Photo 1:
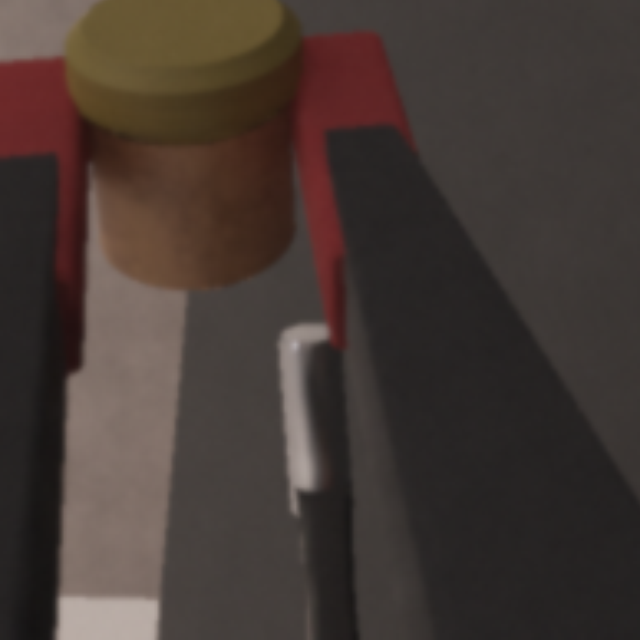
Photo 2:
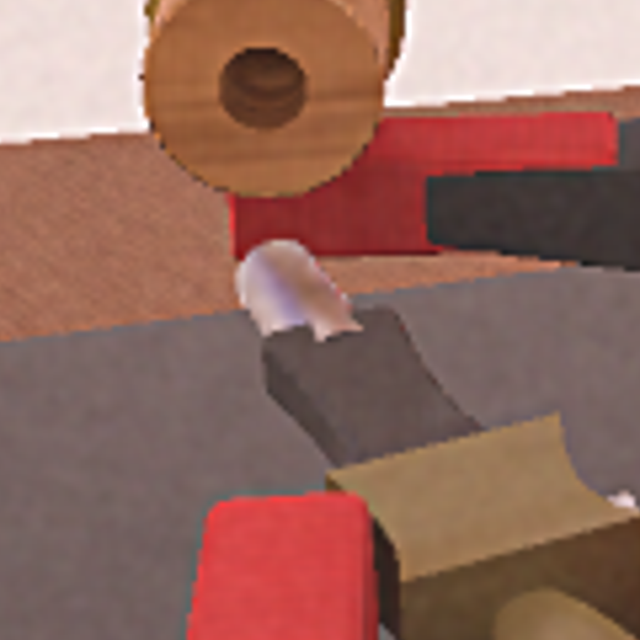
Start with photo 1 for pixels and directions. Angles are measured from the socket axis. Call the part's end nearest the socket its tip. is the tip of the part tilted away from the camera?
yes

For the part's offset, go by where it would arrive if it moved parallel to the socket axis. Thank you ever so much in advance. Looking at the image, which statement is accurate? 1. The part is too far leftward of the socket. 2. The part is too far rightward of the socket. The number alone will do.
2
